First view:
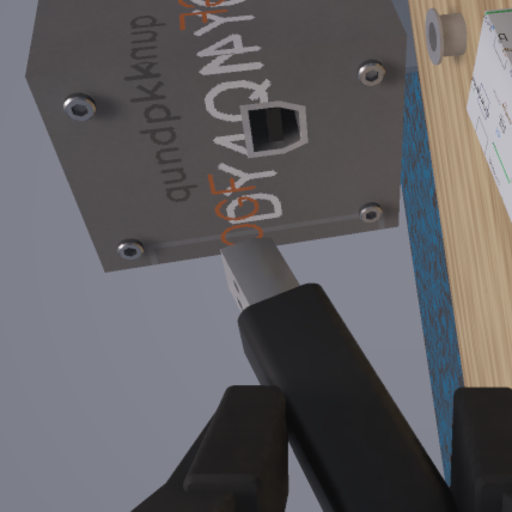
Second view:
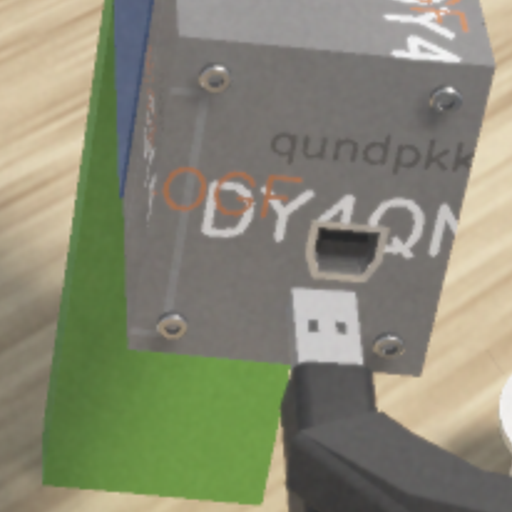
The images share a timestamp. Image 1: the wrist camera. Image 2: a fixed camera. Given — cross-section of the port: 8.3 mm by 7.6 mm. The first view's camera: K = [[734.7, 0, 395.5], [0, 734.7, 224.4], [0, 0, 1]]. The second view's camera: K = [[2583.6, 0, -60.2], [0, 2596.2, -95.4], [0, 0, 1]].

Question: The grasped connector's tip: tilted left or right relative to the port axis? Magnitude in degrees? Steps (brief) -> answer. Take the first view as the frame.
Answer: Tip at [248, 258]
30 mm back along its center line: [341, 424]
If it were straight, that would be at [274, 453]
The difference has a component of 70.8 px right
At about 8.79 px/mm, that's 70.8 / 8.79 = 8.1 mm
Its back end leans asin(8.1 / 30) = 16° that way, so its tip points left
So: left, 16°
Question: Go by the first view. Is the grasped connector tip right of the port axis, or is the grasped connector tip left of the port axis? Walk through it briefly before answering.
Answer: Tip at [248, 258], port at [275, 128]
Gap along the axis ≈ 20.1 mm
Pushed straight in, it lands at [235, 165]
Its miss has a component of 45.3 px left
Scale that way ≈ 6.45 px/mm
Offset = 45.3 / 6.45 = 7.0 mm
So: left
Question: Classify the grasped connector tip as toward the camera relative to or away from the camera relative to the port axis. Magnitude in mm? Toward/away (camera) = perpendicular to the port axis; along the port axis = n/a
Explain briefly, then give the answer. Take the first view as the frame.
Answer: The first view: tip at [248, 258], port at [275, 128]
The second view: tip at [318, 305], port at [344, 251]
Let g be the gap along the axis, d the offset away from the first view's camera, and s the offset to the right in the first view
s ≈ -7.0 mm
In the first view it looks 17.3 mm out along the axis: 0.63 g + 0.78 d + 0.04 s = 17.3
In the second view it looks 6.2 mm out along the axis: 0.63 g - 0.2 d + 0.75 s = 6.2
Solving: g = 20.2 mm, d = 6.3 mm
So: away, 6.3 mm
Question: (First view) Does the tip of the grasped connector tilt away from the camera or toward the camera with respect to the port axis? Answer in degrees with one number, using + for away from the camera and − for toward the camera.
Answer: 2
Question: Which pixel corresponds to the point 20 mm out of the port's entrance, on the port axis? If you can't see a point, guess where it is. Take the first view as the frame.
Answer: [293, 219]
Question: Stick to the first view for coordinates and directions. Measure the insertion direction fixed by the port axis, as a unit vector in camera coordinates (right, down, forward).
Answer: [-0.23, -0.71, 0.66]
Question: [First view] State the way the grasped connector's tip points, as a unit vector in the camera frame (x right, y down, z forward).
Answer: [-0.49, -0.62, 0.62]
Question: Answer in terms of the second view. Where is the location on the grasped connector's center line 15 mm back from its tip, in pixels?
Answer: [327, 407]
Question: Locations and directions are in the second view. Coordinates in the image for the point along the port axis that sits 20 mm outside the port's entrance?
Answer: [359, 351]
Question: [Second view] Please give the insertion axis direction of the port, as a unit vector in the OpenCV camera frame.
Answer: [0.04, -0.52, 0.85]
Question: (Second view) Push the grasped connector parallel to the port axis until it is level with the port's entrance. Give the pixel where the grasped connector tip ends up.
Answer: [305, 206]
